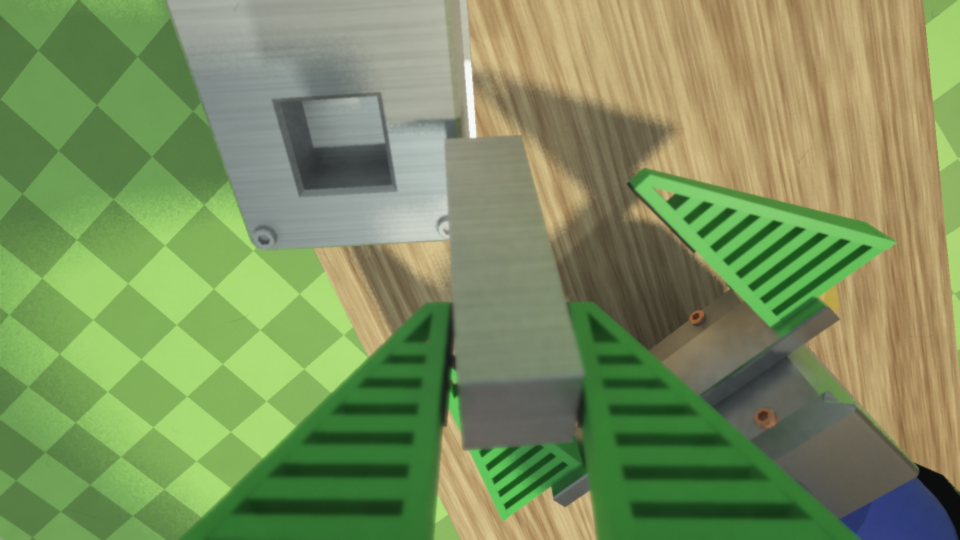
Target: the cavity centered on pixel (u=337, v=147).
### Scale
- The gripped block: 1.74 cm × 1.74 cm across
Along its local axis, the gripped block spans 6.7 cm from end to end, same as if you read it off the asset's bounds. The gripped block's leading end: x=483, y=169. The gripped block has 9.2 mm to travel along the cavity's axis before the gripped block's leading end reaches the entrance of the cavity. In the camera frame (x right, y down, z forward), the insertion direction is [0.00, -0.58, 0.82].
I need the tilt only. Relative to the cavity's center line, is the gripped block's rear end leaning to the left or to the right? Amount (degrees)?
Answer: 6° right

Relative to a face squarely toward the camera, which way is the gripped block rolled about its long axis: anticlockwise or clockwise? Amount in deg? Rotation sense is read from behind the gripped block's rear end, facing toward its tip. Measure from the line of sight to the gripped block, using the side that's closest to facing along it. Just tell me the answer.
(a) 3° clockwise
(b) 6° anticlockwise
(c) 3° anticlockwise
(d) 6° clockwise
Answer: d

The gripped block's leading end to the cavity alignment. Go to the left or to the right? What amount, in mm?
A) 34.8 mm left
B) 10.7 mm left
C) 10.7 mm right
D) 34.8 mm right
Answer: A

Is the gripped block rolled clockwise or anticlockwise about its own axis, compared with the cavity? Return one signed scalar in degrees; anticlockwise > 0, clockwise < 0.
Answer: -2

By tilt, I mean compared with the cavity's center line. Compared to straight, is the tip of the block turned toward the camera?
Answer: Yes

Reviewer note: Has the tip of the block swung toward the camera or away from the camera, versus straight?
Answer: The tip has swung 6° toward the camera.

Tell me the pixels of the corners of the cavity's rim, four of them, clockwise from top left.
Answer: x=278, y=104, x=376, y=97, x=391, y=187, x=303, y=192

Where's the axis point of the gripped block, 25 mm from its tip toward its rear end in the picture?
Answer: x=493, y=236

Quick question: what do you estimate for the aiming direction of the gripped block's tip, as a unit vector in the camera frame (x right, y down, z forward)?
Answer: [-0.07, -0.67, 0.74]

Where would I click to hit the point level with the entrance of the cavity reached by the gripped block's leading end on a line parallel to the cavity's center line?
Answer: x=483, y=153

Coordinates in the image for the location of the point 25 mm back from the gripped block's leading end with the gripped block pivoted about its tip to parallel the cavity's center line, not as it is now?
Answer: x=484, y=223
